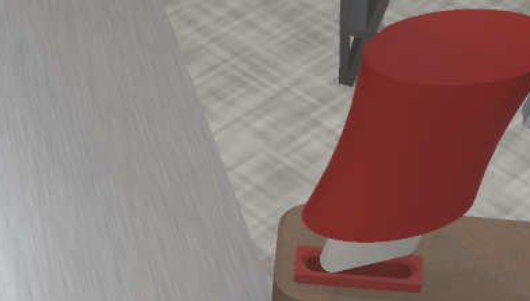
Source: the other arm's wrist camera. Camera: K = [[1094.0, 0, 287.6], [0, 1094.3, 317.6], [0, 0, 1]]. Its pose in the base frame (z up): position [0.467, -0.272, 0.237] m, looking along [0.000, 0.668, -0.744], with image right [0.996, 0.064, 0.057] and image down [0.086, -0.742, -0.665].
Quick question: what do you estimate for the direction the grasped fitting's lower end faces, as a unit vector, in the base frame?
[-0.18, 0.10, -0.98]
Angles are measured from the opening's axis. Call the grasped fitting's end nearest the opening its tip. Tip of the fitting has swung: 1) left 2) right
1
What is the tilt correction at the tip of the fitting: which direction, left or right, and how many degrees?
Right, 11°
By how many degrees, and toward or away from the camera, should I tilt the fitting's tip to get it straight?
5 degrees, toward the camera.
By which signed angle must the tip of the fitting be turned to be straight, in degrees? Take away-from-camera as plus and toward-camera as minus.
-5°
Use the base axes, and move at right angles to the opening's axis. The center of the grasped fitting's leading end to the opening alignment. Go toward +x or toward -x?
-x
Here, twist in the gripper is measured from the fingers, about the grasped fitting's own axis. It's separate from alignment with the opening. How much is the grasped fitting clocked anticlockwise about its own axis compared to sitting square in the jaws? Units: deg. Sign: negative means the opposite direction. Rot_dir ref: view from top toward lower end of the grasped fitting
+29
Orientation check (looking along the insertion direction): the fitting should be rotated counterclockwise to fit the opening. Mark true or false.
False
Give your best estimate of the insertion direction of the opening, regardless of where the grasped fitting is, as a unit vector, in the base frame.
[0.00, 0.00, -1.00]
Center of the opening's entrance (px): (359, 264)
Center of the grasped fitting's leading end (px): (366, 255)
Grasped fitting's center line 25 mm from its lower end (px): (395, 195)
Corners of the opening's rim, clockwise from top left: (306, 252), (411, 261), (412, 277), (305, 268)
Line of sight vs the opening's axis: 45°
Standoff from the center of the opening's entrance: 4.2 mm
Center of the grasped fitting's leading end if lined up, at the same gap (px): (360, 253)
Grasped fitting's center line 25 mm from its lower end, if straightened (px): (377, 185)
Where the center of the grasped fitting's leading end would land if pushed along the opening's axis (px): (365, 266)
